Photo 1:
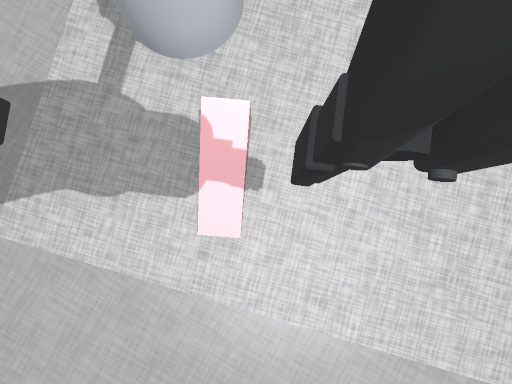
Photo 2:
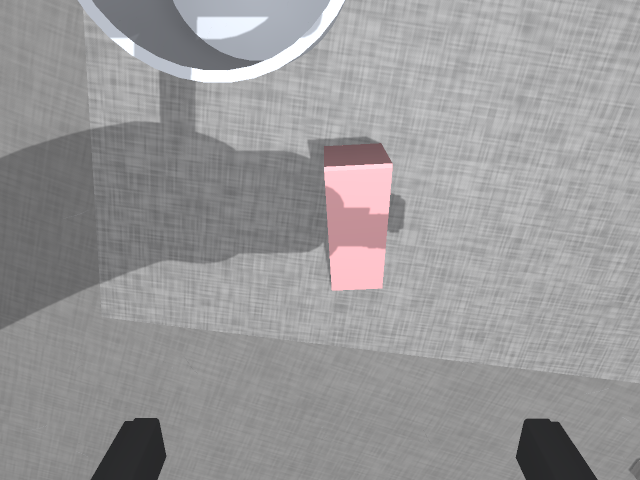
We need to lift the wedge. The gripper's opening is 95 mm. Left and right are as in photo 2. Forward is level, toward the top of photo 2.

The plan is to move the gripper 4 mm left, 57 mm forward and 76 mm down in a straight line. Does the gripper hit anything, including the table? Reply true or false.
false
